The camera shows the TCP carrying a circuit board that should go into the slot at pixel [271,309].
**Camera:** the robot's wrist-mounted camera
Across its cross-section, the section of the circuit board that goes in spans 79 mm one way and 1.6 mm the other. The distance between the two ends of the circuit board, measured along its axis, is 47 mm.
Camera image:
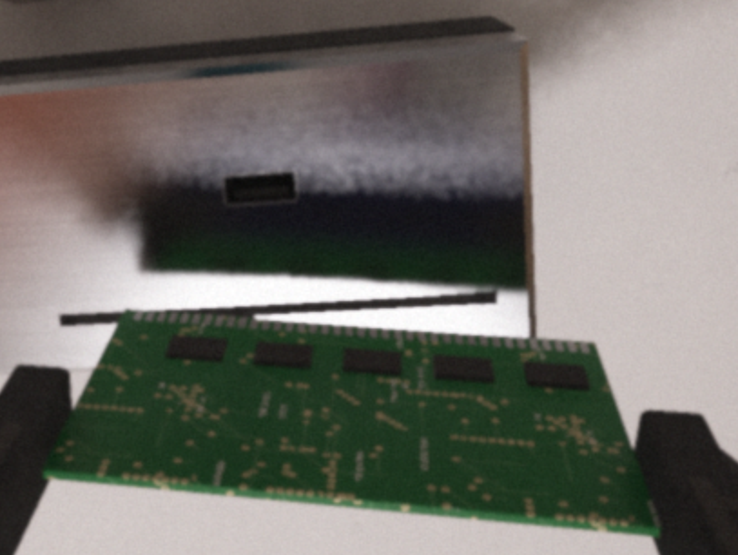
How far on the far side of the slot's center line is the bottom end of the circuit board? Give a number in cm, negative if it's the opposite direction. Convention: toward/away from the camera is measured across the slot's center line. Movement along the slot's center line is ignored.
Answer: -0.27

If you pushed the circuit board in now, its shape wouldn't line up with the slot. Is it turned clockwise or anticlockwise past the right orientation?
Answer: It's turned clockwise past it.

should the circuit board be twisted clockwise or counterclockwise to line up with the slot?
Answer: counterclockwise

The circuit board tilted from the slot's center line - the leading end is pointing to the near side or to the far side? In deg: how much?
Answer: 8° to the near side

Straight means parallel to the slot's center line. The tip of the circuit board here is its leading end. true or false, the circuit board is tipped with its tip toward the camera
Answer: true
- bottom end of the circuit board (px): (352,328)
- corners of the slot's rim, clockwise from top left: (63,314), (491,291), (492,304), (65,326)
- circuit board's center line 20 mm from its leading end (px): (347,390)
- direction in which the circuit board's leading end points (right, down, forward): [0.15, -0.38, 0.91]
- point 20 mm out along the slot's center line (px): (260,349)
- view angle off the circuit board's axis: 28°

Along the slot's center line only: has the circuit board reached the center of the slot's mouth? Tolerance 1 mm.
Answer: no
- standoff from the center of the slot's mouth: 1.04 cm
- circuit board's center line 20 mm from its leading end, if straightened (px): (350,373)
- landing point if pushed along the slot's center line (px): (353,308)
